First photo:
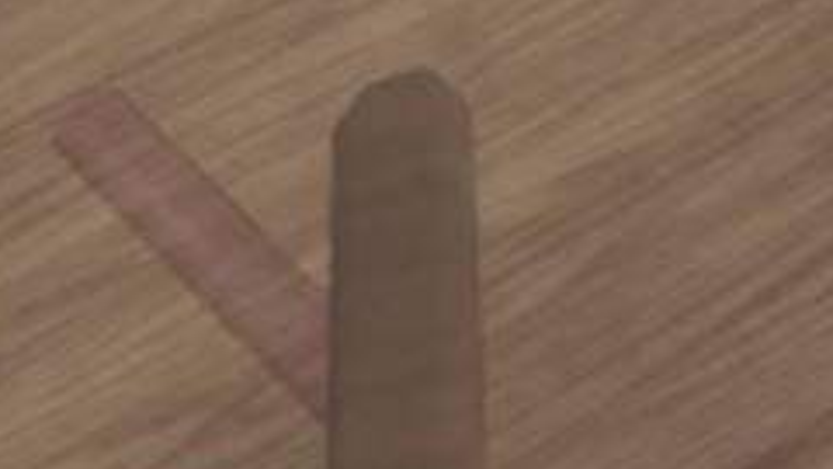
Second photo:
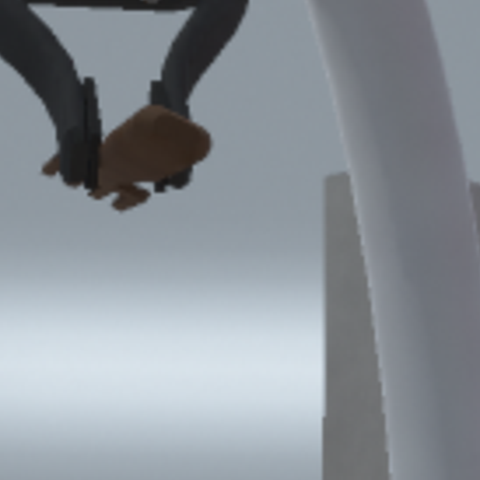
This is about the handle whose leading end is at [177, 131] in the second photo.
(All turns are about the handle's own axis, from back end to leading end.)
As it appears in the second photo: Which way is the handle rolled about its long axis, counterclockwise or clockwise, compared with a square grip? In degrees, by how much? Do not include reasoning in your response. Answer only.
clockwise, 23.6 deg
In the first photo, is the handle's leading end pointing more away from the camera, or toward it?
away
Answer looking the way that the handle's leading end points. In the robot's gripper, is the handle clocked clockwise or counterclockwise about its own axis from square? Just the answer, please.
counterclockwise
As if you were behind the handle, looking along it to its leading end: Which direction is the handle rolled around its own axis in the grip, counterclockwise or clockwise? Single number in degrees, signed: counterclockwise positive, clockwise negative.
23.6
